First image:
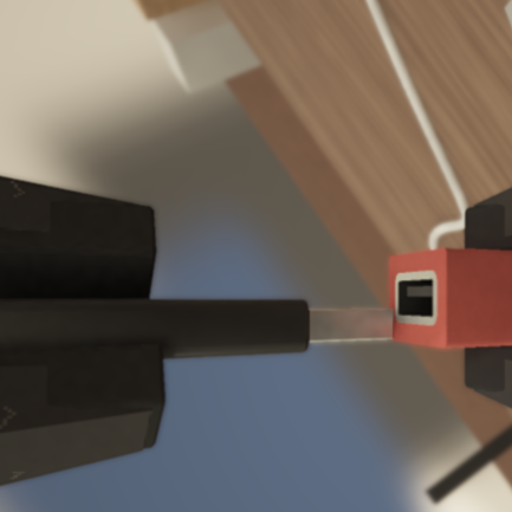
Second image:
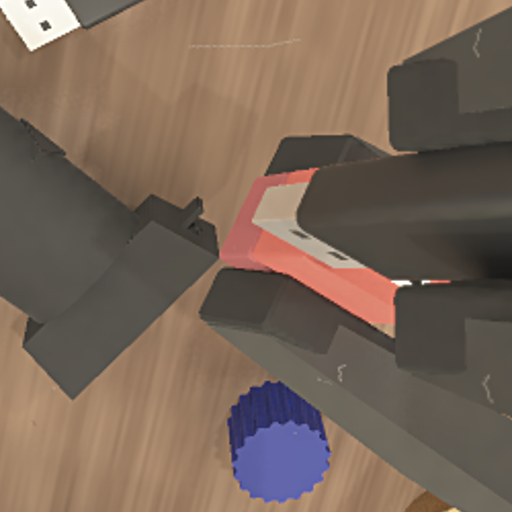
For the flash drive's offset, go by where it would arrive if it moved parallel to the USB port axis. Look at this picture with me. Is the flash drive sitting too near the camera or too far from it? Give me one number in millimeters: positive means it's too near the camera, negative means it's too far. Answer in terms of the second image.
+12 mm
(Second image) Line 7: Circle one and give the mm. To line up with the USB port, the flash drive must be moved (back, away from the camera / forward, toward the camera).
Back, away from the camera, 12 mm
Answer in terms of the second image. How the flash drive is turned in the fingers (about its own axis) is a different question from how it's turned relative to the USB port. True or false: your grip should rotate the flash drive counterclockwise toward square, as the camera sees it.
True
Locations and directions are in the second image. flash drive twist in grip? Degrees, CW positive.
+29°
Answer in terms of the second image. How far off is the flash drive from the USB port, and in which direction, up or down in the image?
3 mm up
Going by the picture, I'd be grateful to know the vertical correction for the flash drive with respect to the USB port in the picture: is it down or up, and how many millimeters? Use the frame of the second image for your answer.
Down, 3 mm
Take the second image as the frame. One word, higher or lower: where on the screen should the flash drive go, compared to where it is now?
lower
